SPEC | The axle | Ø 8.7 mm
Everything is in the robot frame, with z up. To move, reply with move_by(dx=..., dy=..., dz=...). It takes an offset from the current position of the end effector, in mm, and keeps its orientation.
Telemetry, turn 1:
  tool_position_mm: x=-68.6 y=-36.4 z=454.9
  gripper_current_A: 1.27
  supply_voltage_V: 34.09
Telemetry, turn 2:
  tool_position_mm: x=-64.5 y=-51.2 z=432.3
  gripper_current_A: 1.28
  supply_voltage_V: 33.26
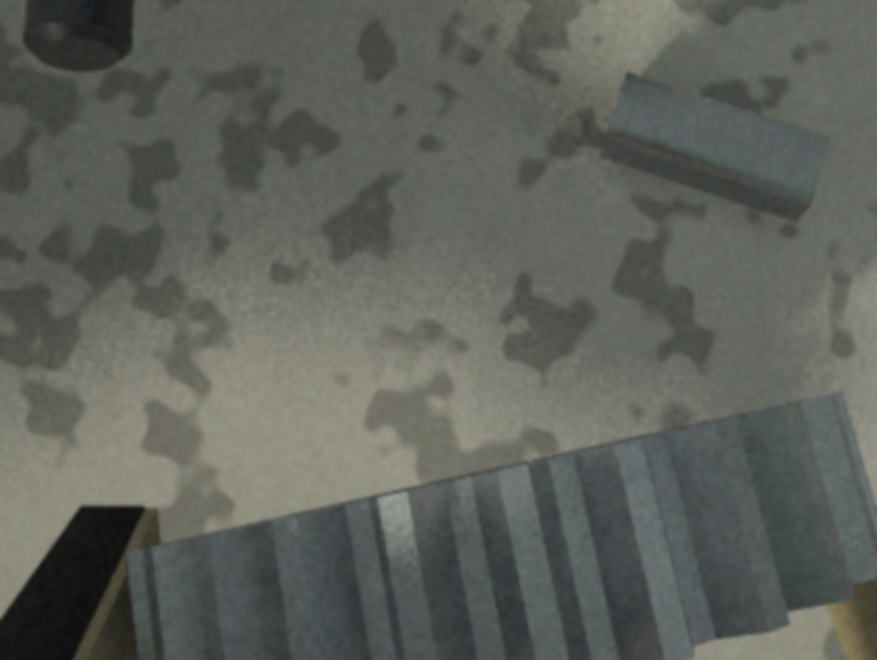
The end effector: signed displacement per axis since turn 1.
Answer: x=4.1 y=-14.8 z=-22.6
